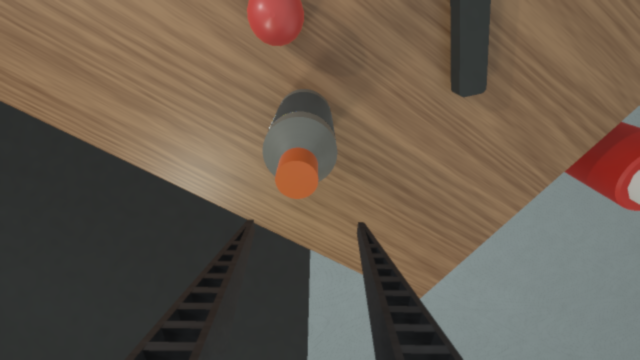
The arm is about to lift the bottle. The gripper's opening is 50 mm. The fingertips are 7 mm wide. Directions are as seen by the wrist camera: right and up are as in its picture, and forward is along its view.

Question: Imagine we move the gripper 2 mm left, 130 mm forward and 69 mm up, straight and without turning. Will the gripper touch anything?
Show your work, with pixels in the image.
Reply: Path of the gripper's tip: (306, 226) to (310, 129)
Height above the table: 201 mm to 53 mm
After 82 mm, a finger hits the bottle at (274, 159).
Answer: Yes

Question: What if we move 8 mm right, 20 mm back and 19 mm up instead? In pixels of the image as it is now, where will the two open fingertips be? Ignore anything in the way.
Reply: (263, 186) and (382, 189)

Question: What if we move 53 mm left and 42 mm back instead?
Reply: (72, 244) and (220, 247)
